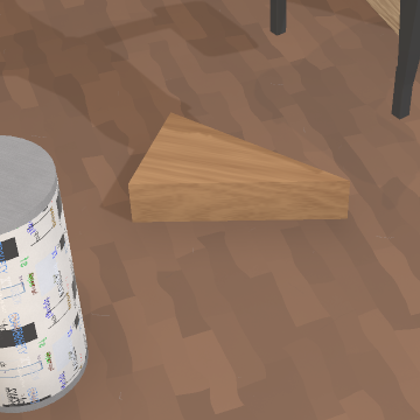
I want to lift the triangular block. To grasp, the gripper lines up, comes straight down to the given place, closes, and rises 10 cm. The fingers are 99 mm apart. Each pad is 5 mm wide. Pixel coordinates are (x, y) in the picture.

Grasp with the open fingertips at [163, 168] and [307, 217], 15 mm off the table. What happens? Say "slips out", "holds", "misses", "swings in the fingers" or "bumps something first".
bumps something first
